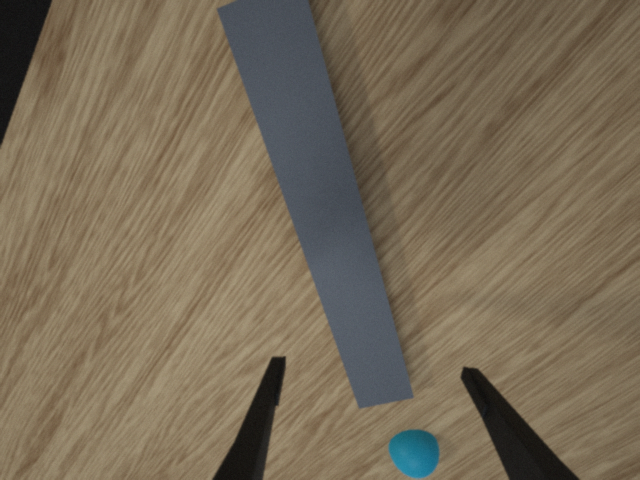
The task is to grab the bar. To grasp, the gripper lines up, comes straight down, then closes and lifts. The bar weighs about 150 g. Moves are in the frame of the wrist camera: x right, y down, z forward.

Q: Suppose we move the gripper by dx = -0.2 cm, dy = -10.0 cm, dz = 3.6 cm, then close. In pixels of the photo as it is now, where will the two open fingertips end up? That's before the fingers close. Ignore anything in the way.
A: [289, 168] and [427, 175]

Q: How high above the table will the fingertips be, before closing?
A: 0.7 cm

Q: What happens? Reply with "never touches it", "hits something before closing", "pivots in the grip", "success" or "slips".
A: hits something before closing

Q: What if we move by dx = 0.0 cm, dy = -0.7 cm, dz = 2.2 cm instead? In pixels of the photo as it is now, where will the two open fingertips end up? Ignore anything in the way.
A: [290, 331] and [441, 339]

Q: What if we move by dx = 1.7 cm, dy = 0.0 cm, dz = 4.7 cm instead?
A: [322, 330] and [452, 337]

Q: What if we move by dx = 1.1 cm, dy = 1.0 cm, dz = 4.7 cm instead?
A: [311, 345] and [441, 352]
